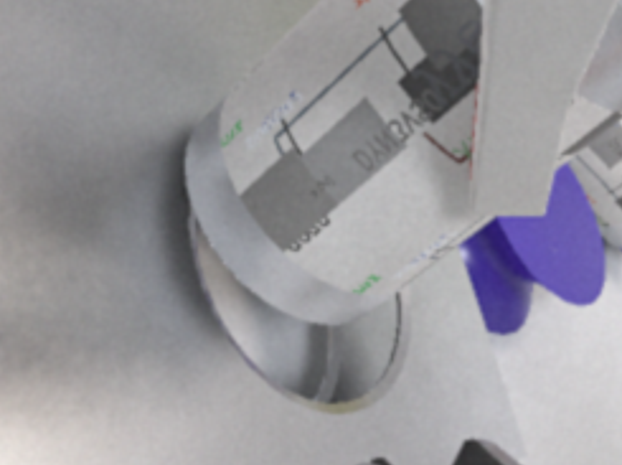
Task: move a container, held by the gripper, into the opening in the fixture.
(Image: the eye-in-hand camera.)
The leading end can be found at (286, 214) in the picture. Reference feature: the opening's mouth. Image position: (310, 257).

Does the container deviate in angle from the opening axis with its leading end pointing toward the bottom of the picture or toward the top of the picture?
Down
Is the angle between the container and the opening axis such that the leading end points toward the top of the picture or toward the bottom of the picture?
Down
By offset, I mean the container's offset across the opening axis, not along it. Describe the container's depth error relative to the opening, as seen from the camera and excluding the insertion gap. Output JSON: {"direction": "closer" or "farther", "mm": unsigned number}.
{"direction": "closer", "mm": 5}
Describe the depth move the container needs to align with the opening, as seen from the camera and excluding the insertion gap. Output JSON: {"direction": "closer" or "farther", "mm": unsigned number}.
{"direction": "farther", "mm": 5}
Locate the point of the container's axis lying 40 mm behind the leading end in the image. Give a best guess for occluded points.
(437, 81)
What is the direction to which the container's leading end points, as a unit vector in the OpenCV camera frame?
[-0.66, 0.62, 0.42]
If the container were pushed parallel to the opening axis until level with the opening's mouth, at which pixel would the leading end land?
(273, 221)
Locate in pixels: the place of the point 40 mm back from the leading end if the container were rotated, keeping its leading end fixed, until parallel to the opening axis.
(458, 114)
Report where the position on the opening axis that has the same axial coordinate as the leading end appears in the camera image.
(323, 250)
